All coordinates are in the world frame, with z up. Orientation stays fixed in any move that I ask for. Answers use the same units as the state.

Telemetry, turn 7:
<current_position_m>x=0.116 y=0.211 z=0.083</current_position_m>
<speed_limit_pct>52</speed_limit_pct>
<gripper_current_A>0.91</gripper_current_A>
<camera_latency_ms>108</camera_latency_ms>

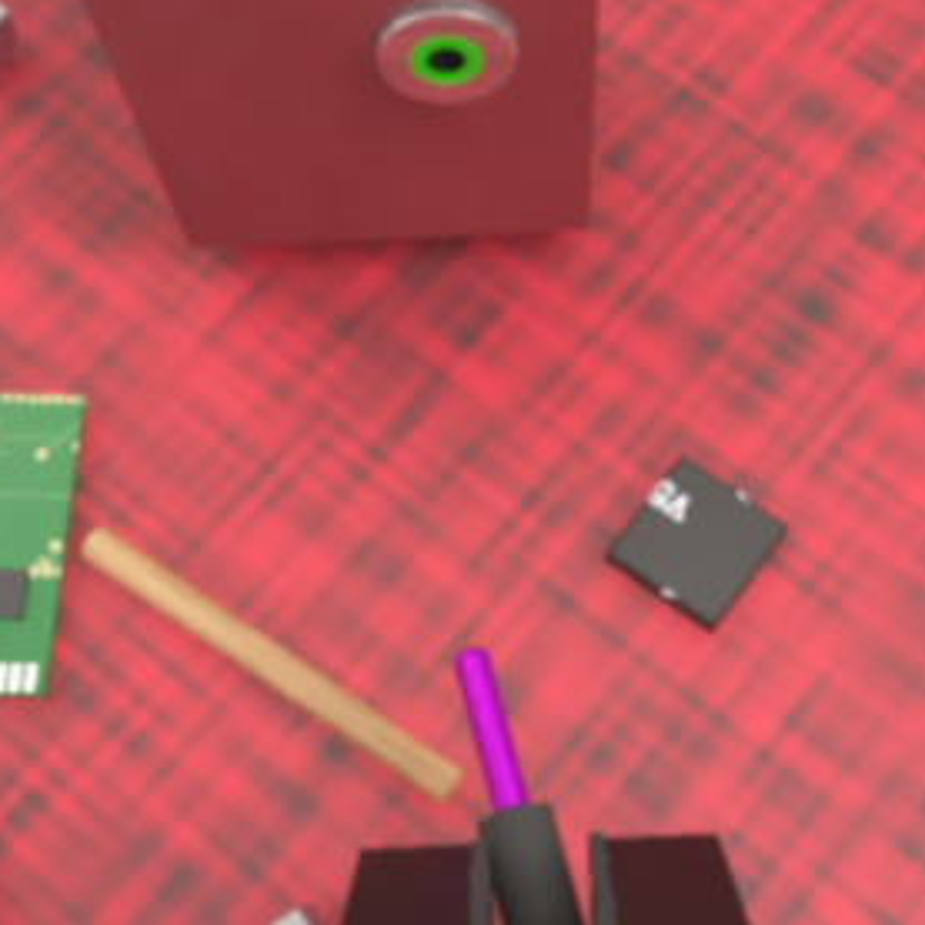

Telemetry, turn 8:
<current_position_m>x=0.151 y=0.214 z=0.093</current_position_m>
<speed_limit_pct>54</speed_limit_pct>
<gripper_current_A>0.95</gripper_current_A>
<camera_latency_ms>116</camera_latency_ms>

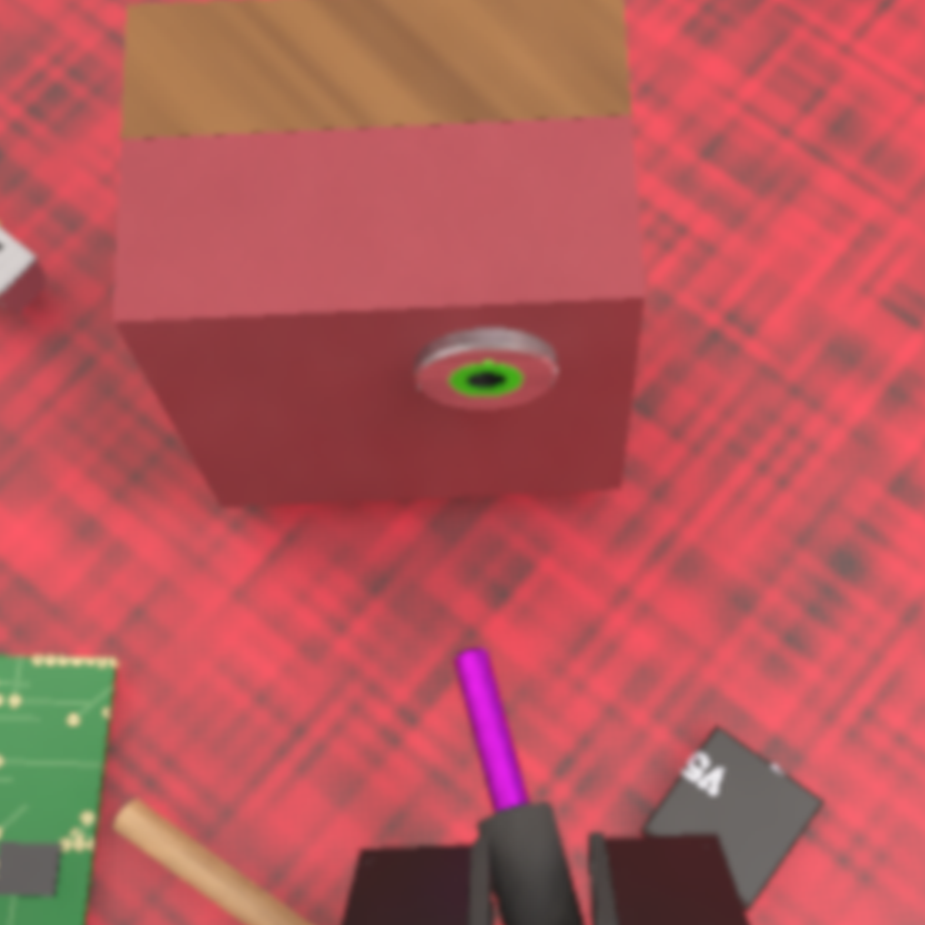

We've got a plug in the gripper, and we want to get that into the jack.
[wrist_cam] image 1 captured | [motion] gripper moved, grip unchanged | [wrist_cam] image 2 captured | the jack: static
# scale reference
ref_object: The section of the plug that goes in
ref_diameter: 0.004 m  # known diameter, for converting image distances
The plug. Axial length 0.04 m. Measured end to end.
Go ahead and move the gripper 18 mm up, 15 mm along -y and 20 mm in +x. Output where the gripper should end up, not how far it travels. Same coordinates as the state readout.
x=0.171 y=0.199 z=0.111
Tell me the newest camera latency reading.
116 ms
